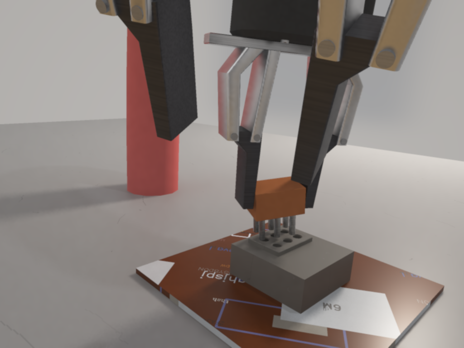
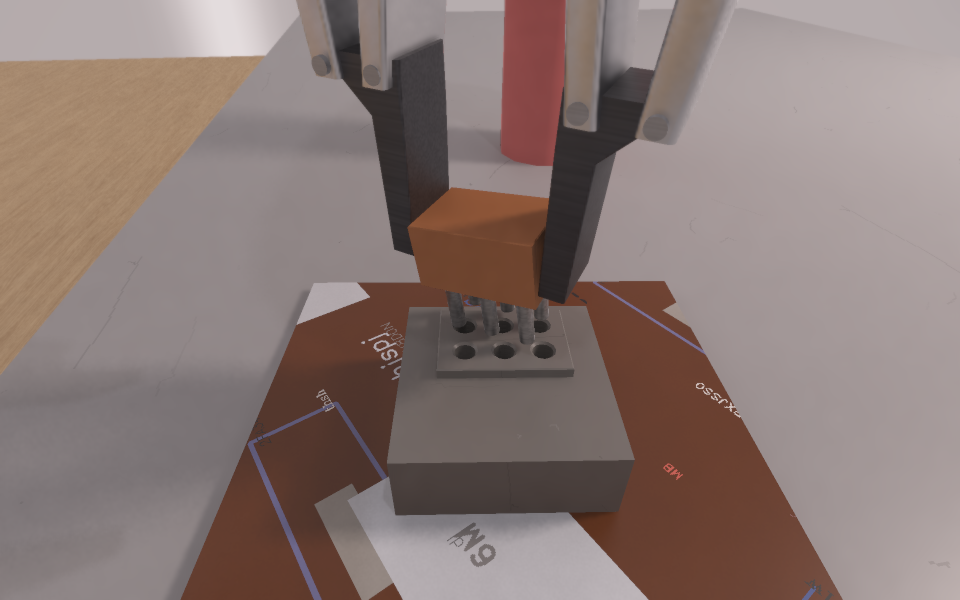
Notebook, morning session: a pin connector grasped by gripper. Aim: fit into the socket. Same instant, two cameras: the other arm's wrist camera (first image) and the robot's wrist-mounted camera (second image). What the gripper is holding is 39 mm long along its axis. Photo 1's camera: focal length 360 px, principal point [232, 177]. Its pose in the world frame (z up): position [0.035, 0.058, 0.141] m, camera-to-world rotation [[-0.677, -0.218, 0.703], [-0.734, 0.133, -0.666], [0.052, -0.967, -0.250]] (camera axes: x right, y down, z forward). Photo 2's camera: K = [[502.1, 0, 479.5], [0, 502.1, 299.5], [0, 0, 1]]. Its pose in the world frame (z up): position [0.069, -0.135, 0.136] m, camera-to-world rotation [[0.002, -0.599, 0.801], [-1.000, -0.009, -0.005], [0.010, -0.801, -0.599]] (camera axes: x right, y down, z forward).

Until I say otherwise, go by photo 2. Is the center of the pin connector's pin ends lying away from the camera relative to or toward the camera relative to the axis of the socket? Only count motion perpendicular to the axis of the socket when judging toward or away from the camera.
Away
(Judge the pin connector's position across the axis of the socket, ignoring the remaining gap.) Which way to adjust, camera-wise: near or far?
Near.
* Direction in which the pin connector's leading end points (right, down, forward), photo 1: [0.03, 0.94, 0.35]
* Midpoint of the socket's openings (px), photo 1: [280, 237]
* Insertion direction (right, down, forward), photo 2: [-0.01, 0.80, 0.60]
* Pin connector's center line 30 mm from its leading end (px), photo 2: [490, 239]
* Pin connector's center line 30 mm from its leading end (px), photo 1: [274, 196]
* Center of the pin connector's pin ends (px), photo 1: [274, 232]
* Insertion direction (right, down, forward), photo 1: [-0.05, 0.97, 0.25]
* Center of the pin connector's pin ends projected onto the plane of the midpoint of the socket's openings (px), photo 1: [273, 235]
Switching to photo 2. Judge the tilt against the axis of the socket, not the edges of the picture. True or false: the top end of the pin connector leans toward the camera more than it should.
True
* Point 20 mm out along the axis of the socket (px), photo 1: [283, 212]
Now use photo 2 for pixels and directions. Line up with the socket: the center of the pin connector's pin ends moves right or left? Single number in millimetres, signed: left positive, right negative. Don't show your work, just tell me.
-1.2
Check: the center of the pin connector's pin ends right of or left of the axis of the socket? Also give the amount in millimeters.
Left, 1.2 mm
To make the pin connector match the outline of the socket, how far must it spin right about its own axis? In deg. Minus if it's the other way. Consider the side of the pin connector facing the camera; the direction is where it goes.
28.3
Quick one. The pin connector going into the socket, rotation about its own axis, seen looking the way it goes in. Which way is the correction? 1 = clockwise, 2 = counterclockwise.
2
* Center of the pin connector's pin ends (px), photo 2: [500, 319]
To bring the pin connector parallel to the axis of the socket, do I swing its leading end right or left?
Left
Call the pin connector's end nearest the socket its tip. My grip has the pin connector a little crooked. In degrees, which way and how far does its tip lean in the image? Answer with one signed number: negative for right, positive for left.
-7.4°
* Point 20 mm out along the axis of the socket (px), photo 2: [505, 285]
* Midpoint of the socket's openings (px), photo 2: [502, 337]
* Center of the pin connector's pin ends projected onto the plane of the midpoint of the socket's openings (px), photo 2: [499, 324]
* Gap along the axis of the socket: 2.2 mm
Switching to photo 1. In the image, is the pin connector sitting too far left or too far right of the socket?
Left
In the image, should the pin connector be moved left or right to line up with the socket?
Right
